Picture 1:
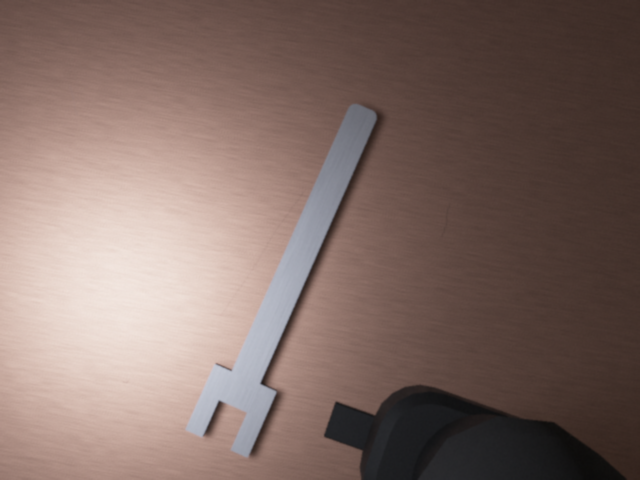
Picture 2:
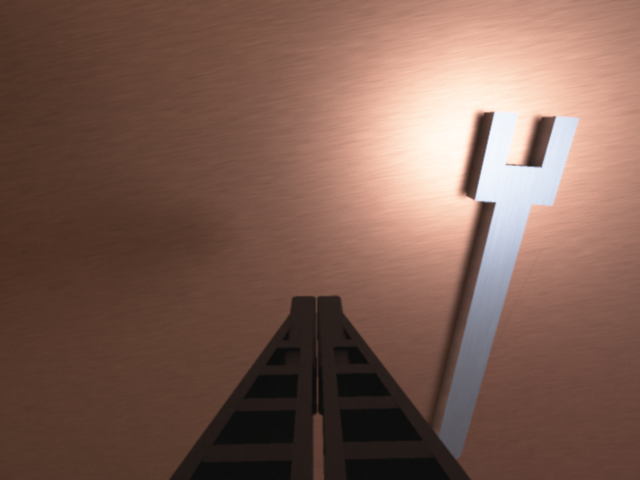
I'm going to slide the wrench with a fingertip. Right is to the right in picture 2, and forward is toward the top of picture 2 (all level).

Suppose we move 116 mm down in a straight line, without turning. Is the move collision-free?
No
